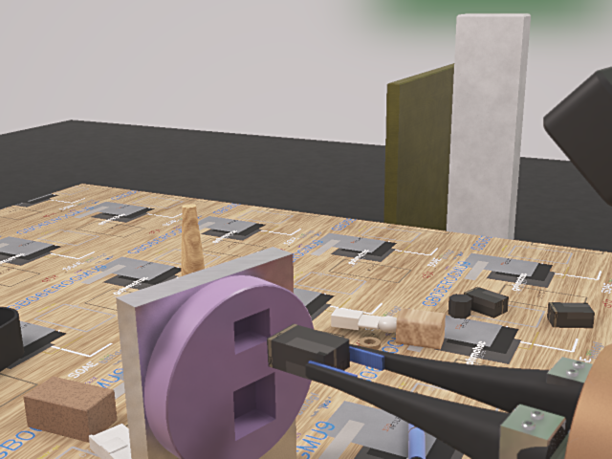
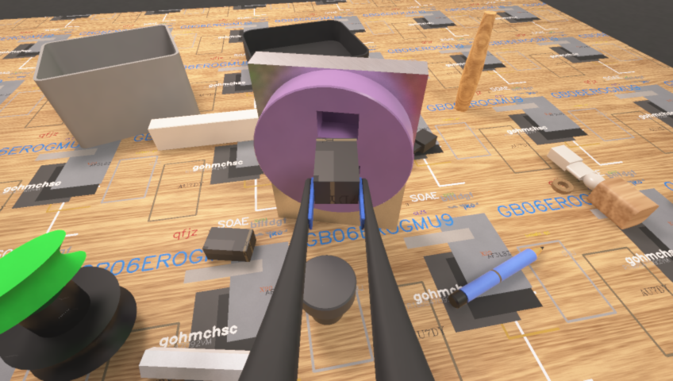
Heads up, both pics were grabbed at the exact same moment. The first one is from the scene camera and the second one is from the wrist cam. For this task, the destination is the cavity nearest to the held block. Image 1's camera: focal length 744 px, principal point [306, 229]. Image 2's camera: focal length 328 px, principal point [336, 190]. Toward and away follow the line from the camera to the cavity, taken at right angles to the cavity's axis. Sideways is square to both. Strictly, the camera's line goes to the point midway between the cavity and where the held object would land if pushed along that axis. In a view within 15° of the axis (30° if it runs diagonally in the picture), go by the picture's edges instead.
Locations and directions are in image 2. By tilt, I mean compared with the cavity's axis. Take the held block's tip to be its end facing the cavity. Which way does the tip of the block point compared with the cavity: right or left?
Left
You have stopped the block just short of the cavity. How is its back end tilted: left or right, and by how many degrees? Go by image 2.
Right, 8°
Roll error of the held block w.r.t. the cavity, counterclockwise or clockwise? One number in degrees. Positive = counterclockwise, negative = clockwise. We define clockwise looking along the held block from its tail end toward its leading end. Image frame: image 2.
0
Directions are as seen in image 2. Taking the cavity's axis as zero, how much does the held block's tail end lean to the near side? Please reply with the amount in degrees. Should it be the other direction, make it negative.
3
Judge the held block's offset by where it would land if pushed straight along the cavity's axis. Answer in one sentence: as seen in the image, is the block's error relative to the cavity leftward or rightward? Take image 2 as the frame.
Its error is rightward.
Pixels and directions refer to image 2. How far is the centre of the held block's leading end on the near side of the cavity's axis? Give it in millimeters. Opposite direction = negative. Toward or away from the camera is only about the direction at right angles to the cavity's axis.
-1.5
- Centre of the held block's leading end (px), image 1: [280, 344]
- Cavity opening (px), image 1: [252, 330]
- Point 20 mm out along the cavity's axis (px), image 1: [280, 343]
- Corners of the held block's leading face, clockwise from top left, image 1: [266, 338], [293, 323], [294, 350], [267, 366]
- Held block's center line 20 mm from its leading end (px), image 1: [314, 354]
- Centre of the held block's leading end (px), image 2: [336, 149]
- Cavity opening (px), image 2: [337, 125]
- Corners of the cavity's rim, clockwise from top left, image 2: [316, 110], [359, 114], [357, 140], [317, 136]
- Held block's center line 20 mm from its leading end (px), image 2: [336, 174]
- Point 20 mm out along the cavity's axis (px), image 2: [332, 148]
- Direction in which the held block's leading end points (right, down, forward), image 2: [0.00, -0.69, 0.72]
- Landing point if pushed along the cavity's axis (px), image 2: [341, 129]
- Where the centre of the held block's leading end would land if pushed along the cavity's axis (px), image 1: [255, 333]
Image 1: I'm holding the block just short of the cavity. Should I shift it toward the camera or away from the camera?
I should shift it toward the camera.
